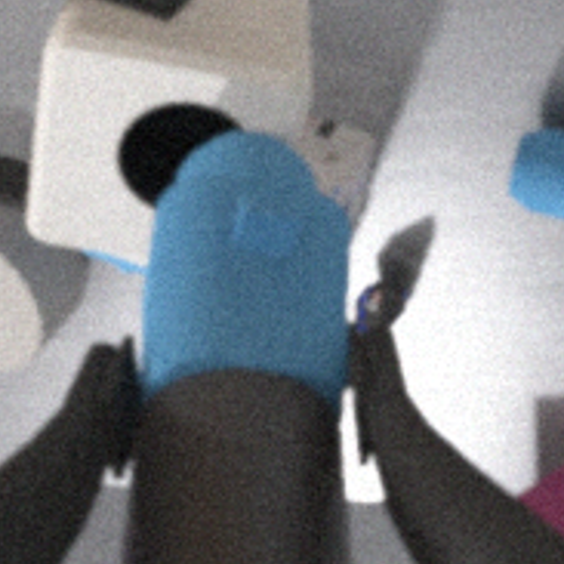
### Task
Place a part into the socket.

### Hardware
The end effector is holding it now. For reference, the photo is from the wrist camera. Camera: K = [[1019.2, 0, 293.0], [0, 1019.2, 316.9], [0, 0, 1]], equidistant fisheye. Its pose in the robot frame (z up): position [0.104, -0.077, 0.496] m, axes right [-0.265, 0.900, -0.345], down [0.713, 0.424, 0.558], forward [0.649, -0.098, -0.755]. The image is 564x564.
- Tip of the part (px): (247, 172)
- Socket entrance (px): (185, 161)
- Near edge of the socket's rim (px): (190, 101)
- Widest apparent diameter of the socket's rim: 141 px
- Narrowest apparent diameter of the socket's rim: 116 px
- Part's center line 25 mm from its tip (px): (243, 279)
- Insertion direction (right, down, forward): [-0.01, -0.67, 0.74]
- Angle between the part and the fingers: 21°
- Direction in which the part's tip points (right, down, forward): [-0.02, -0.68, 0.74]
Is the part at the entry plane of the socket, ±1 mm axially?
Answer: Yes
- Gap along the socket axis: 0.2 mm
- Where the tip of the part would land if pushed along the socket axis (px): (247, 172)
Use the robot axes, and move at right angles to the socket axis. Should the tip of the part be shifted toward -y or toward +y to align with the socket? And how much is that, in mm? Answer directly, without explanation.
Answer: 8.8 mm -y
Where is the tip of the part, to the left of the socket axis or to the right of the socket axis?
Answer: Right
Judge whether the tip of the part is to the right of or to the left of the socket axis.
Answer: Right
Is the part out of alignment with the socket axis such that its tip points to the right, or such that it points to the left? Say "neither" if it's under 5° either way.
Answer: neither
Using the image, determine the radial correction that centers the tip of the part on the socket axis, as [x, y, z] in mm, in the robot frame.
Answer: [0.5, -8.8, 3.5]
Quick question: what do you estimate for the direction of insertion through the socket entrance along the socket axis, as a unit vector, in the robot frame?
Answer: [0.00, -0.36, -0.93]
